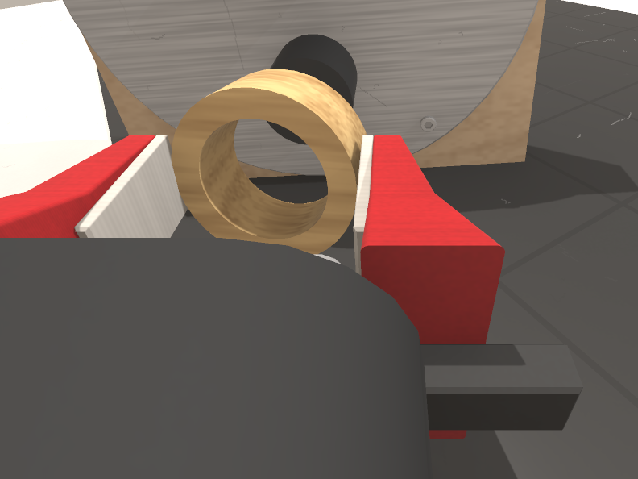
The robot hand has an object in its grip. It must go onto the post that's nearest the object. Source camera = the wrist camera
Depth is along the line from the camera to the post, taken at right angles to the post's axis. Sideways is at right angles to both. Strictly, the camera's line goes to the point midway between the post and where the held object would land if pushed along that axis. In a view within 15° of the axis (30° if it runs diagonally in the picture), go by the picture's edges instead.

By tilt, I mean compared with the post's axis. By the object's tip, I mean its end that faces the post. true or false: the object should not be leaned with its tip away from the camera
true
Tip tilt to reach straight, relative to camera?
4° toward the camera.
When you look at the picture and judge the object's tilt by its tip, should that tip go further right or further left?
The tip should go further left.
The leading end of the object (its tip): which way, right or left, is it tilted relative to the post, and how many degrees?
Right, 11°
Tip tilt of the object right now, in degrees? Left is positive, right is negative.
-11°
